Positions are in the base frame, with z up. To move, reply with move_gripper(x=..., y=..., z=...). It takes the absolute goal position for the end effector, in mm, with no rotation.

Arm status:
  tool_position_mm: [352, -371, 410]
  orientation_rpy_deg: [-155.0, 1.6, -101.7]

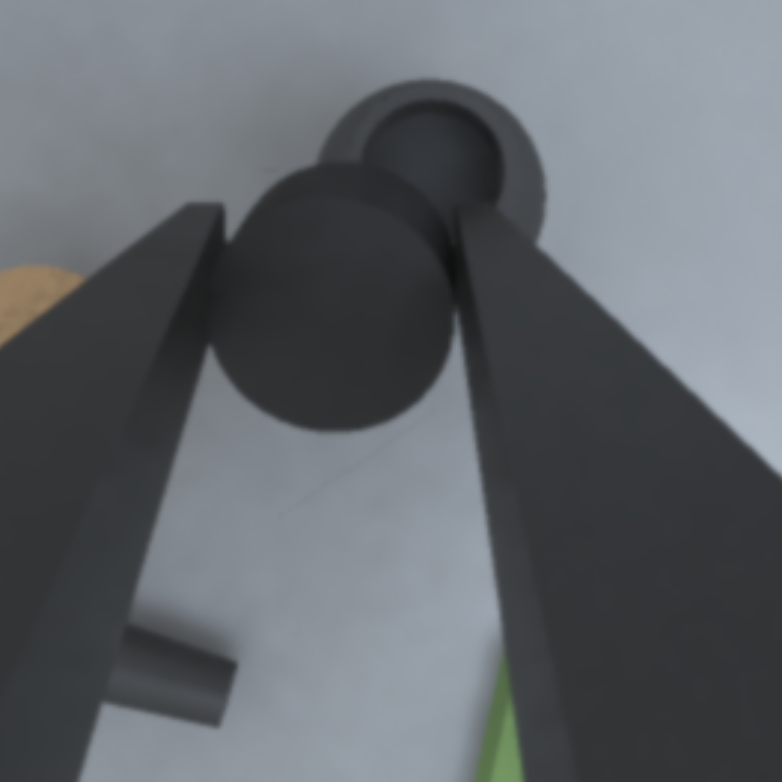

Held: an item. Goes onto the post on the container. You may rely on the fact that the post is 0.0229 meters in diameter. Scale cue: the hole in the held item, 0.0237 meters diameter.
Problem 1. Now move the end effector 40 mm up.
move_gripper(x=352, y=-371, z=450)
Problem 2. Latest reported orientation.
[-155.0, 1.6, -101.7]
